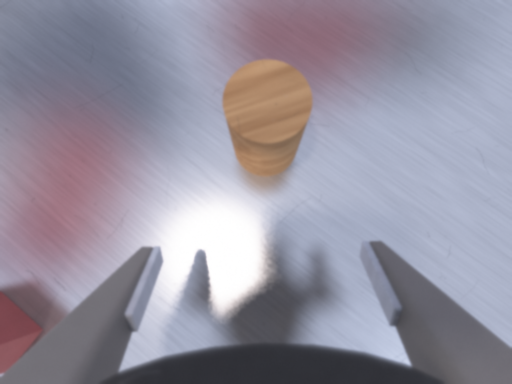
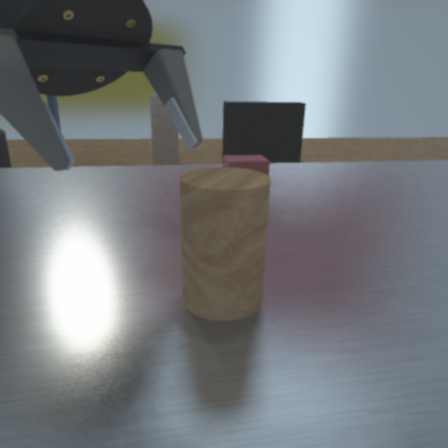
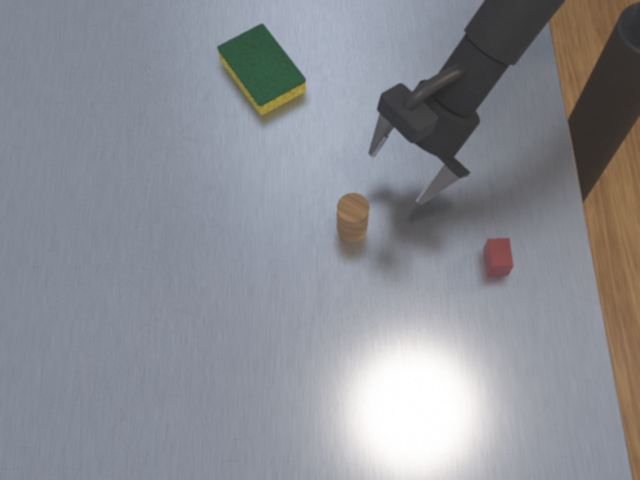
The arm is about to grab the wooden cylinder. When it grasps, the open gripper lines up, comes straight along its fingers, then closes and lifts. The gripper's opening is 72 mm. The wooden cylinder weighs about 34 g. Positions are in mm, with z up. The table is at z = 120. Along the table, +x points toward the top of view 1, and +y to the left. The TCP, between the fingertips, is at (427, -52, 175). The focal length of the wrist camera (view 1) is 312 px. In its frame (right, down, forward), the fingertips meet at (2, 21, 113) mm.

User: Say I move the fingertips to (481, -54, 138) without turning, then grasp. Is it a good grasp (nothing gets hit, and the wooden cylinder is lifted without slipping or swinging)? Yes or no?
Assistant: Yes

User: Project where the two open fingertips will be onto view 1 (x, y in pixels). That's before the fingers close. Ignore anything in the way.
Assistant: (194, 145) and (334, 141)

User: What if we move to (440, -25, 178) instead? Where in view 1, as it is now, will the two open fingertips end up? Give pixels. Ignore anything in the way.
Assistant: (89, 216) and (286, 211)

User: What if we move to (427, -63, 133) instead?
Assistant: (212, 252) and (356, 249)

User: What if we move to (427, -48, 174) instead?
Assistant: (154, 253) and (349, 248)

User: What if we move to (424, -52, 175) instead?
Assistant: (162, 263) and (360, 258)

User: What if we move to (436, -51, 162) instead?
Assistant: (171, 231) and (346, 227)

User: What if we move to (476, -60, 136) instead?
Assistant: (206, 156) and (346, 152)

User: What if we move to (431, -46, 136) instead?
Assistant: (175, 244) and (322, 240)
